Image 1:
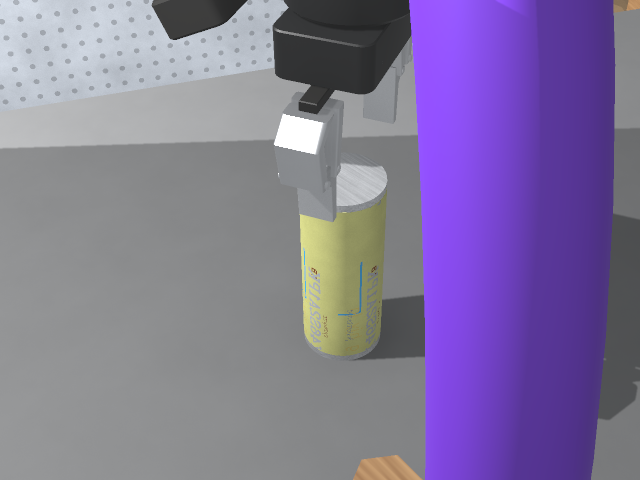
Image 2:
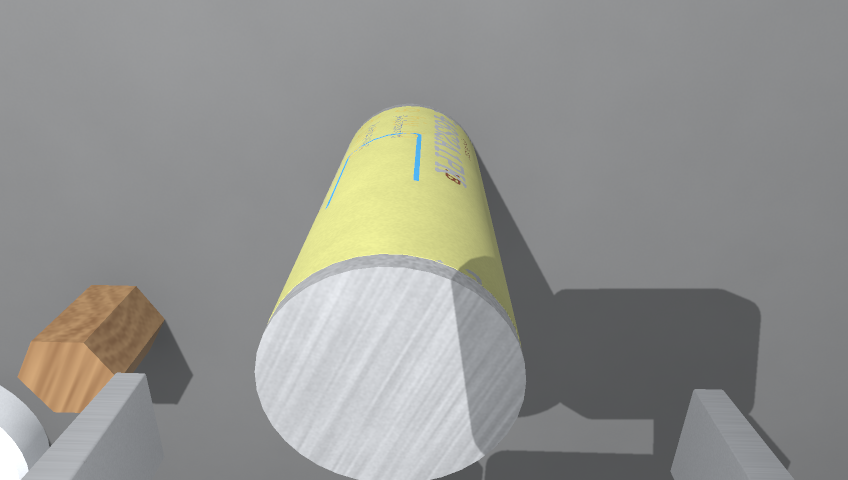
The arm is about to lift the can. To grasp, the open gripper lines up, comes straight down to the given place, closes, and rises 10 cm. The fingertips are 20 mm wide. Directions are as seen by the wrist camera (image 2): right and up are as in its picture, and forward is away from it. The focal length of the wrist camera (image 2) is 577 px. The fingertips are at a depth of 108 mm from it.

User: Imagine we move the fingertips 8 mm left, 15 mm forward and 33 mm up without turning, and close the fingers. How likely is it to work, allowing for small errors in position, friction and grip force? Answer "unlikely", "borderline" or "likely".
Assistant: borderline

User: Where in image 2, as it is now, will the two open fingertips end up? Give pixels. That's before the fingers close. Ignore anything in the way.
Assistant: (151, 242) and (613, 255)

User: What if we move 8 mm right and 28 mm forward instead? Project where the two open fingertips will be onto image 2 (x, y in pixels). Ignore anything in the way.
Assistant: (246, 381) and (664, 392)
